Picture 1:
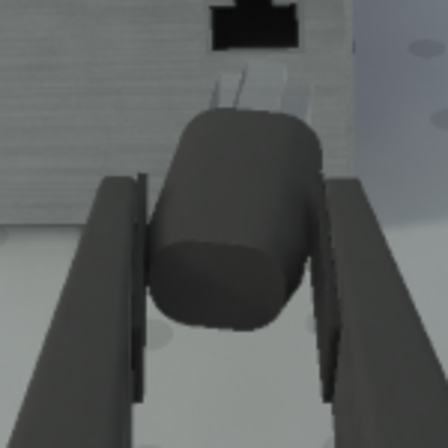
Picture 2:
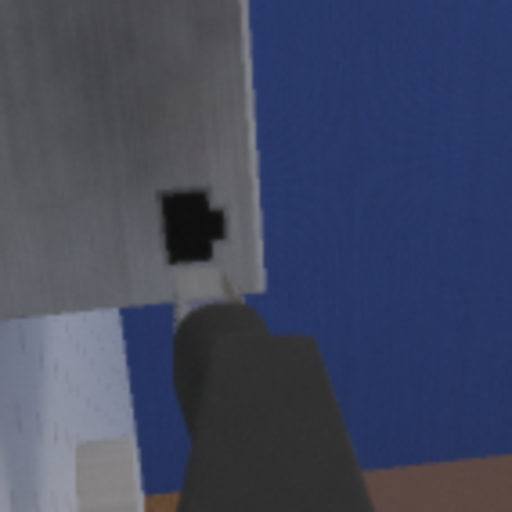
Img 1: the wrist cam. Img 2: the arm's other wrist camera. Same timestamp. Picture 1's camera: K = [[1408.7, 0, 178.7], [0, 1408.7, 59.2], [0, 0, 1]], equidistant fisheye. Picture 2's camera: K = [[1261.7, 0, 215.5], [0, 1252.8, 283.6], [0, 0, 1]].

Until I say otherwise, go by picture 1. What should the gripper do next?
Tilt the held connector's back end 4.9° to the right and 5.7° further from the camera, pivoting on its tip. Roll it 4.5° anticlockwise, as seen from its back end. Move the held connector 2 mm to the left. Then slide it straight in.
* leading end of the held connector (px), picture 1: (265, 100)
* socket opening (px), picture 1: (254, 27)
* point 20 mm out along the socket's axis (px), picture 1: (249, 102)
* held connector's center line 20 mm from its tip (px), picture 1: (246, 175)
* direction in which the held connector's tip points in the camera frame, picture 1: [0.16, -0.39, 0.91]
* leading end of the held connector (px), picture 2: (198, 306)
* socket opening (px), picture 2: (187, 228)
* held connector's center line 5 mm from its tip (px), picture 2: (205, 323)
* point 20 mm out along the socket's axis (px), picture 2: (197, 295)
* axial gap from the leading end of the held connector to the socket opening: 20 mm
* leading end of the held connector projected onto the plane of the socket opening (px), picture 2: (188, 239)
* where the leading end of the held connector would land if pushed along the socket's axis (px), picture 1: (269, 26)
